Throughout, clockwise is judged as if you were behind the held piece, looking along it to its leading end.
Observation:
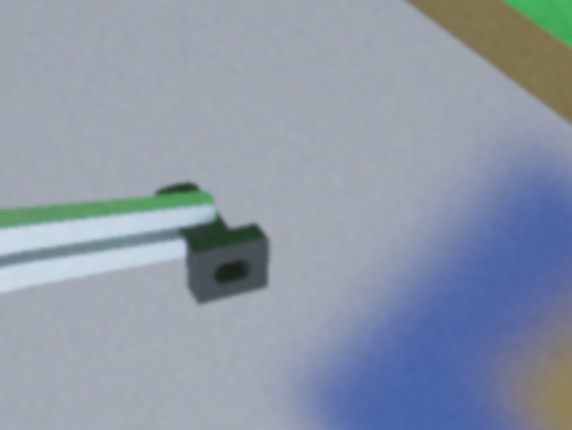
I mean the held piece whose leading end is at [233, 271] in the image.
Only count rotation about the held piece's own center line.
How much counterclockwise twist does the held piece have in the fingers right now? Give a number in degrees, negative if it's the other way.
+7
